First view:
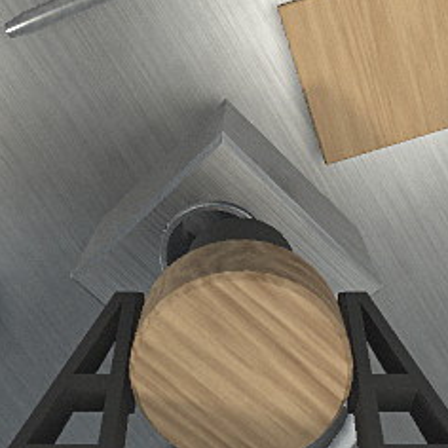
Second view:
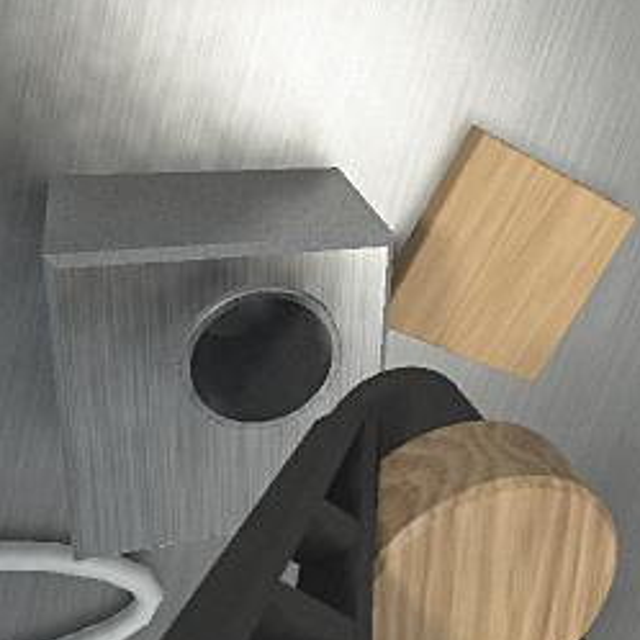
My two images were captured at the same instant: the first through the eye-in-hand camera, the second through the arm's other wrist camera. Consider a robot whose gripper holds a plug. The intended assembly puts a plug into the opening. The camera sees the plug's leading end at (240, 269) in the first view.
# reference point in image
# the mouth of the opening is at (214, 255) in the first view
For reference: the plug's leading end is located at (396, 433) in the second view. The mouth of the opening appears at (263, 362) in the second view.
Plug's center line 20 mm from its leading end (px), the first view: (240, 322)
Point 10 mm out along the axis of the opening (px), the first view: (212, 273)
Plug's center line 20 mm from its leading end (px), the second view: (444, 520)
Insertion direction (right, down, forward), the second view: [-0.36, -0.39, 0.85]
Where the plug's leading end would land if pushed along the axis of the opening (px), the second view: (340, 333)
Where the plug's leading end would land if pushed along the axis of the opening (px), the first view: (240, 209)

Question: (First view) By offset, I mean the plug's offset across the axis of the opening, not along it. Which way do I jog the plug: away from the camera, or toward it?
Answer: away

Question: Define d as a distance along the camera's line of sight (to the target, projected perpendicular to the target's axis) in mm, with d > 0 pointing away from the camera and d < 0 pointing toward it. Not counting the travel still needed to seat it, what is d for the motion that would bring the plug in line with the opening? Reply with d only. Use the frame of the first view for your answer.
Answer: 13

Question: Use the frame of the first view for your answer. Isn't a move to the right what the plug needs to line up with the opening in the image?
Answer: No

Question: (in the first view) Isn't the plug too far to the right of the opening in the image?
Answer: Yes

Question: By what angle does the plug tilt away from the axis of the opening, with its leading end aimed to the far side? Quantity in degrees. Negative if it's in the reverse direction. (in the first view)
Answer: 0
